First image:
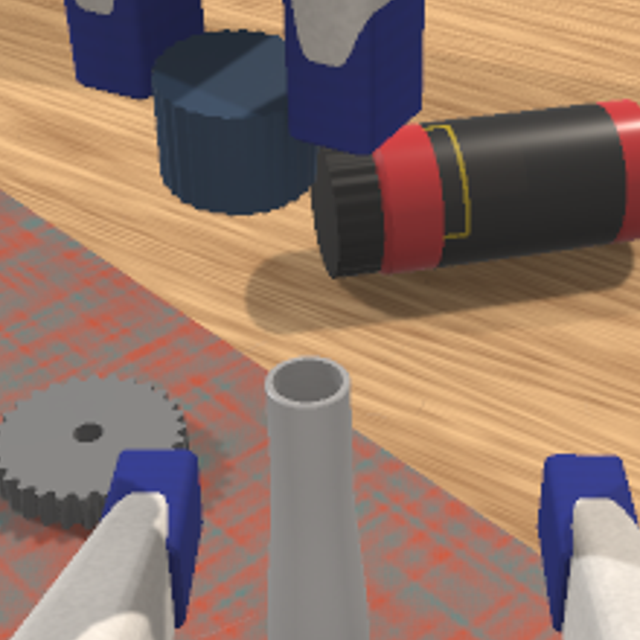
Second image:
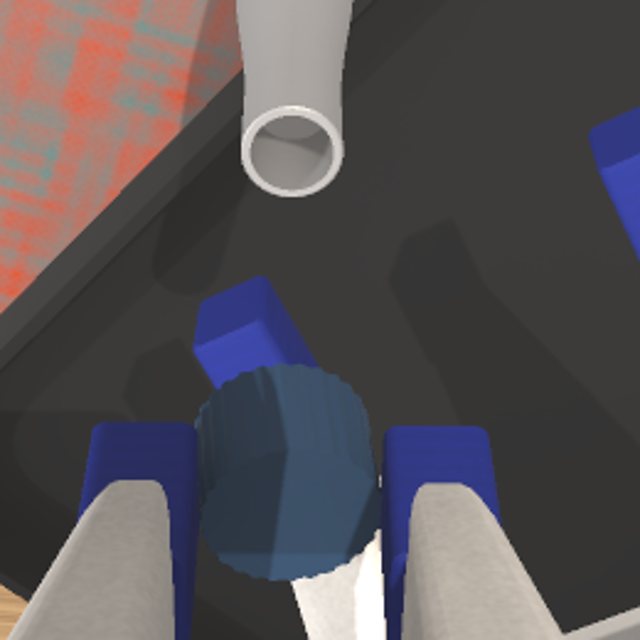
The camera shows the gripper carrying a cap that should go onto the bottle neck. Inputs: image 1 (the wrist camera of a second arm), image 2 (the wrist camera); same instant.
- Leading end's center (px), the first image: (239, 168)
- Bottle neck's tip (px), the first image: (307, 380)
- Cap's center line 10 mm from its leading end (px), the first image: (235, 85)
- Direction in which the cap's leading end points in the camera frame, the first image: [-0.04, 0.70, 0.72]
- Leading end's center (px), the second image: (281, 430)
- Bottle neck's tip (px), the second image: (292, 153)
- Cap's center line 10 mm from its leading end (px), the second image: (290, 505)
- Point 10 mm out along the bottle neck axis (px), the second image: (291, 198)
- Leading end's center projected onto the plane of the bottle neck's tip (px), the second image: (285, 240)
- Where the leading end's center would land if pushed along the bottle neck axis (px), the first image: (258, 426)
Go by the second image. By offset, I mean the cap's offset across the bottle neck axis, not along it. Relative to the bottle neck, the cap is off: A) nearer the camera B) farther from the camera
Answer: B
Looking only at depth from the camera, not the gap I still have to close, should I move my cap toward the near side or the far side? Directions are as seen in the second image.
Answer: Toward the near side.
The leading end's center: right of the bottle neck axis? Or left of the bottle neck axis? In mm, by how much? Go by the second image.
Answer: Left, 1 mm
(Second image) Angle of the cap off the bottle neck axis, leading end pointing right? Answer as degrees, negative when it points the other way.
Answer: -6
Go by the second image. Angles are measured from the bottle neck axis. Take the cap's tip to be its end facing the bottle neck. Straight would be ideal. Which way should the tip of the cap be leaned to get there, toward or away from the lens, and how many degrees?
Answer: Away from the lens, 5°
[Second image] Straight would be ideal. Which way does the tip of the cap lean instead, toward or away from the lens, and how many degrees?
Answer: Toward the lens, 5°
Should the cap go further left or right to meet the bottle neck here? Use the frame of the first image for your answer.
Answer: right
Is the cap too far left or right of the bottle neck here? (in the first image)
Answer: left
